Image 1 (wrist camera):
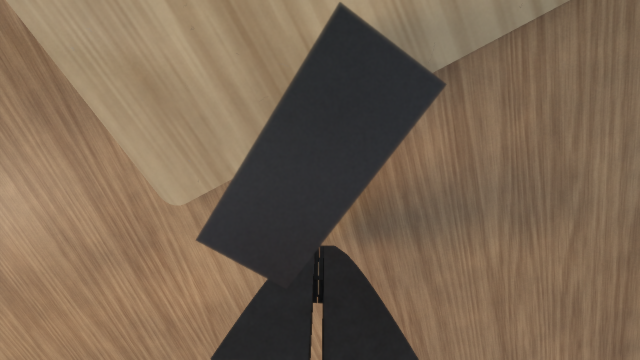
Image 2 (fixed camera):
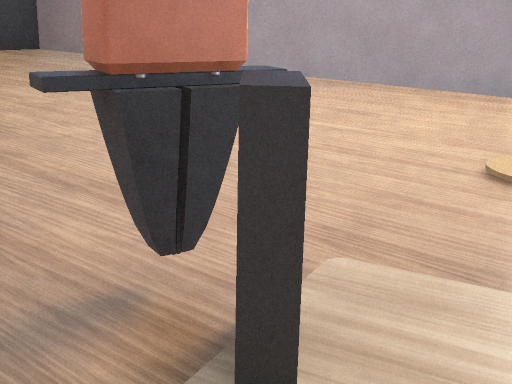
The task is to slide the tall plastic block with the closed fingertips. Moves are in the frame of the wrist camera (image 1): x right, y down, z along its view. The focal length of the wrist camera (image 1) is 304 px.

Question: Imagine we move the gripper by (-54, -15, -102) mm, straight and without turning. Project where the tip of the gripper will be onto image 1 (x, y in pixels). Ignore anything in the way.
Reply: (53, 307)

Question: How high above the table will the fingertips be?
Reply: 103 mm

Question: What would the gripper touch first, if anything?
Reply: Nothing
